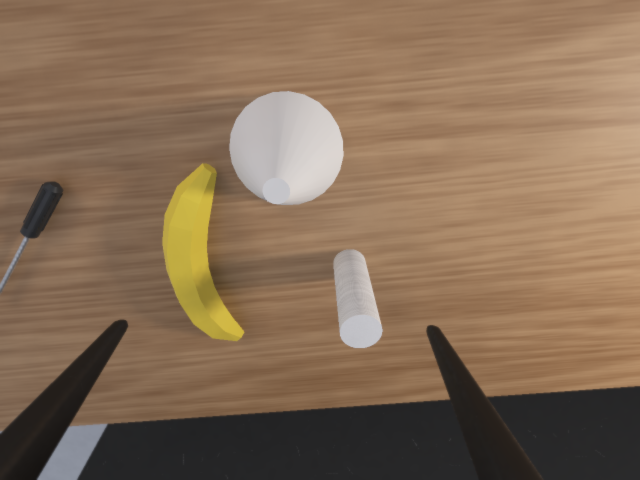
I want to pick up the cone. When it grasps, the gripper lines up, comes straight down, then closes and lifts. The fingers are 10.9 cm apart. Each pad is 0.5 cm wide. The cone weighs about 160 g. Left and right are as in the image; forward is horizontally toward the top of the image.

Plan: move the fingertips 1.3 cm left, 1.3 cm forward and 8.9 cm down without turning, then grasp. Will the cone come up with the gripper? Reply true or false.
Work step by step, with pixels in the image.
Open fingertips: (170, 201) and (364, 206)
Their height above the table: 7.4 cm
Way in: clear.
The fingers overlap it by 0.5 cm from their tips.
They only catch its edge, so the first finger pushes it aside.
Answer: false
